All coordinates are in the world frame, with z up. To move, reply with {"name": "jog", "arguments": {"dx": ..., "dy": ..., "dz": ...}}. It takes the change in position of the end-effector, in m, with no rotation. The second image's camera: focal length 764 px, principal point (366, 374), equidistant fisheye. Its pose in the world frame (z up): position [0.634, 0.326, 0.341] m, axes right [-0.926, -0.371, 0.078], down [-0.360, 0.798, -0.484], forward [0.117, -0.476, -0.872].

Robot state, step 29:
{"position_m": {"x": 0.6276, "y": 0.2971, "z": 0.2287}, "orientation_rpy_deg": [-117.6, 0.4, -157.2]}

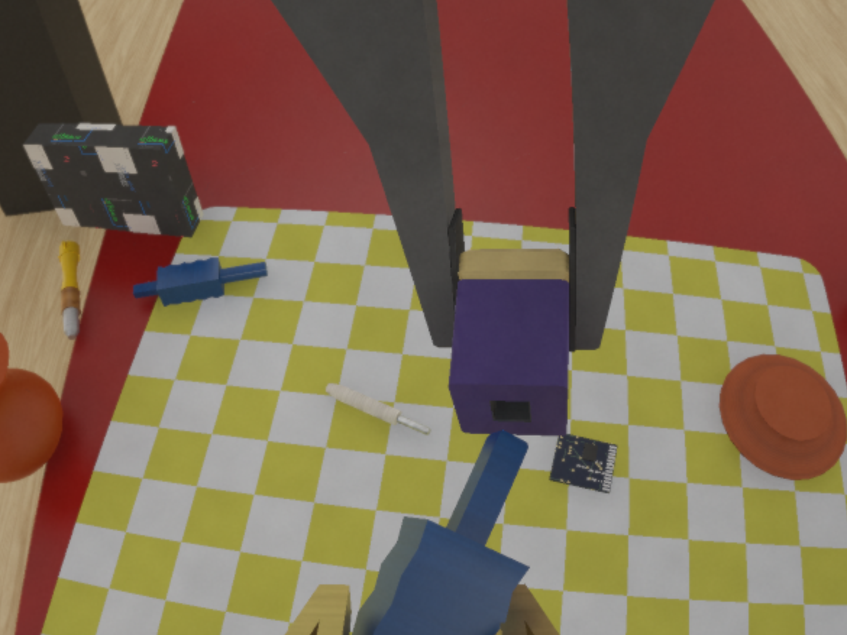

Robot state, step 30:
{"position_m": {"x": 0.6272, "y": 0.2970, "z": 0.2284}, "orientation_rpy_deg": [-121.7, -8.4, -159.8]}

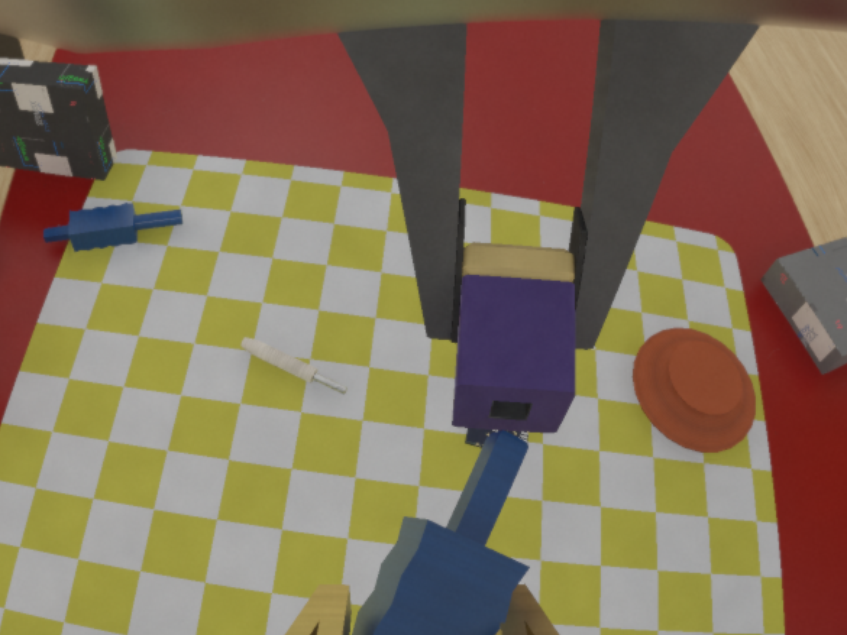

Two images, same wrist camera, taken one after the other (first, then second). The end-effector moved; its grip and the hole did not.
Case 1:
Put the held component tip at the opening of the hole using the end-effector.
{"name": "jog", "arguments": {"dx": 0.0012, "dy": -0.0043, "dz": 0.0003}}
